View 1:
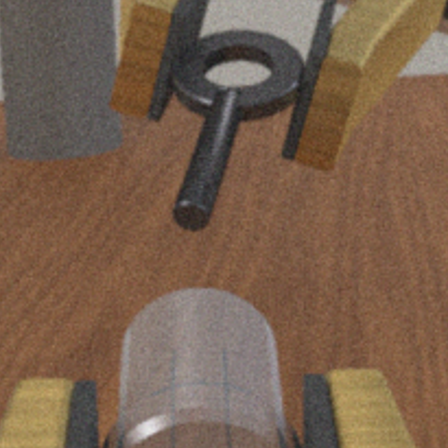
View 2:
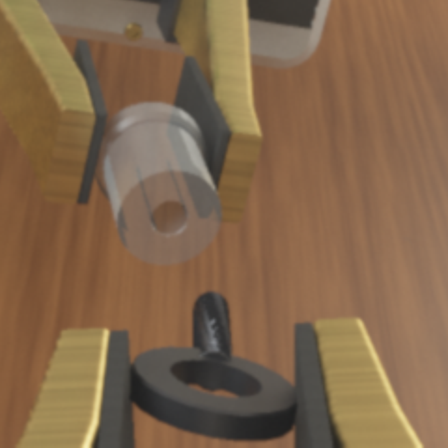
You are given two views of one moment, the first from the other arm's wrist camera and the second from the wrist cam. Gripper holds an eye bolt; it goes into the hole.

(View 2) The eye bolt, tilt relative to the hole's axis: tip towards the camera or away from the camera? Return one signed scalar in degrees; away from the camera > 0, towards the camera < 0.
19
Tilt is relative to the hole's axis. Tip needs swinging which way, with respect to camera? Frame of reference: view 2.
Toward the camera.
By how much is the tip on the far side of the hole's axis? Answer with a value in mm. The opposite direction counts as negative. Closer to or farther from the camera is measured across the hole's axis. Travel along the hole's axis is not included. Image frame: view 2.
-1
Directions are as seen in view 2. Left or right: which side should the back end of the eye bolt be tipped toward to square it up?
Right
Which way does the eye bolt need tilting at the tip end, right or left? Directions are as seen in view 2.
Left
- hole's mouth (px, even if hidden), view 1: [199, 355]
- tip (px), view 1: [190, 217]
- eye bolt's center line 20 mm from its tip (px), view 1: [222, 121]
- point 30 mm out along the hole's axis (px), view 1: [195, 224]
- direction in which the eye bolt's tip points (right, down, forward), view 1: [-0.20, 0.55, -0.81]
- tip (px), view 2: [210, 308]
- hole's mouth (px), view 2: [169, 218]
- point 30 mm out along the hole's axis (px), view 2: [205, 324]
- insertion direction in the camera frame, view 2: [-0.22, -0.31, 0.92]
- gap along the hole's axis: 29 mm
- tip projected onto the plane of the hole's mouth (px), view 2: [176, 209]
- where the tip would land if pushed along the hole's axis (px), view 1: [192, 342]
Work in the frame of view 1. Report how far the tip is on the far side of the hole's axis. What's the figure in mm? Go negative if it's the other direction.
-2
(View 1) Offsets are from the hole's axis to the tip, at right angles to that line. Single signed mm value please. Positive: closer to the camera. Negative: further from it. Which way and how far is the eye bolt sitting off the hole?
2
